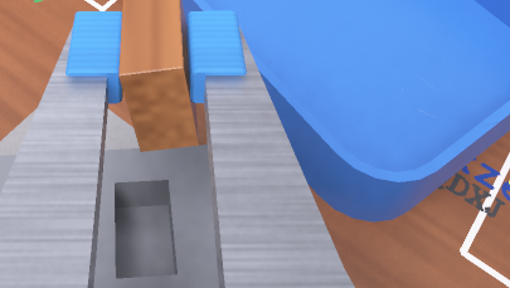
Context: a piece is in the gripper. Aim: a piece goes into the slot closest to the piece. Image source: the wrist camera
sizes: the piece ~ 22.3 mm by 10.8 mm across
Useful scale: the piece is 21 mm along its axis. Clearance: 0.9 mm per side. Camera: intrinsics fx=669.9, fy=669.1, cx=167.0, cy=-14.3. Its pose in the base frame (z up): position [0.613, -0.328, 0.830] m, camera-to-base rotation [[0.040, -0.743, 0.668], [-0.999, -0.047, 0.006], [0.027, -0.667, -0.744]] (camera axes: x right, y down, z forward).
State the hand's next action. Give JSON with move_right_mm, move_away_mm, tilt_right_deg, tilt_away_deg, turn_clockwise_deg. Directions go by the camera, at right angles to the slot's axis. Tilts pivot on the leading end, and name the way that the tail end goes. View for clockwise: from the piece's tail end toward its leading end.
{"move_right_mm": -5.1, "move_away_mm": -4.1, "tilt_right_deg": 9, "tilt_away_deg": 4, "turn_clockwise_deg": -4}
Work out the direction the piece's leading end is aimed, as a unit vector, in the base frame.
[-0.16, -0.19, -0.97]
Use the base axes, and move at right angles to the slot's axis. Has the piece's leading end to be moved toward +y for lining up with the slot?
Yes
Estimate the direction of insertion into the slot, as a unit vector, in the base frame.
[-0.24, -0.03, -0.97]
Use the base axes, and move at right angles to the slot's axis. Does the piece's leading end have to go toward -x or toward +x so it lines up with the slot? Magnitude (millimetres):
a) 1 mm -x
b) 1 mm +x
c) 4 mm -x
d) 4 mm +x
c
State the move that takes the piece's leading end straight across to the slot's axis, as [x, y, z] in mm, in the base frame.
[-4.3, 4.9, 0.9]
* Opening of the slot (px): [143, 225]
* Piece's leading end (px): [168, 103]
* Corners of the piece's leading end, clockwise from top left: [142, 66], [193, 59], [199, 146], [140, 152]
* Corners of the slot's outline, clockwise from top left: [114, 182], [168, 179], [177, 274], [115, 278]
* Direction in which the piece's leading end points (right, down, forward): [0.16, 0.78, 0.61]
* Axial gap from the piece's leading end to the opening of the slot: 33 mm
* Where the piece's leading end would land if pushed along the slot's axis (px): [167, 209]
